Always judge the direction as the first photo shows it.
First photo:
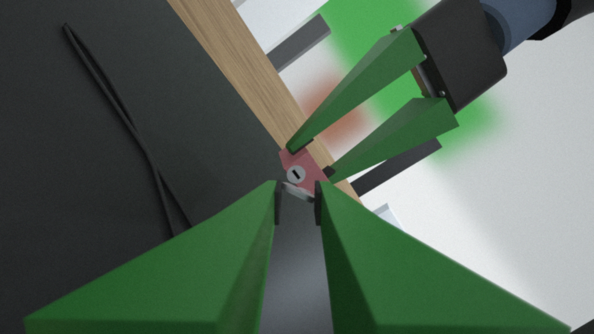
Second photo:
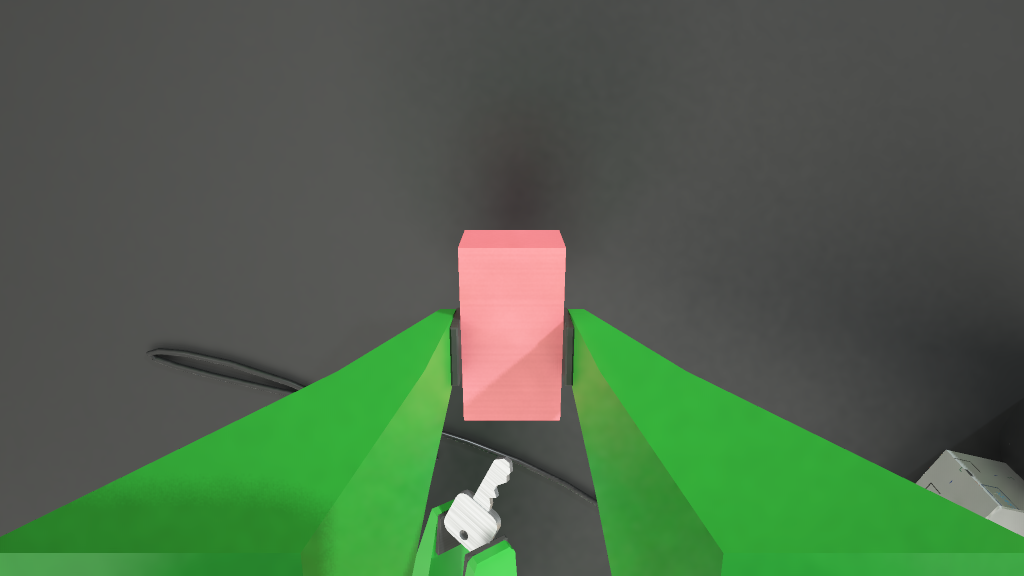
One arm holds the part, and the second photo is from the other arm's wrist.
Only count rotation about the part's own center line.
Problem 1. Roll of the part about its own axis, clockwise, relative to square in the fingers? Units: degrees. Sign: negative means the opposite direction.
25
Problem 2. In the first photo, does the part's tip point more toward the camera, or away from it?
away
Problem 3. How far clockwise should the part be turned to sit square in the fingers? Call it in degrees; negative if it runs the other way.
-25
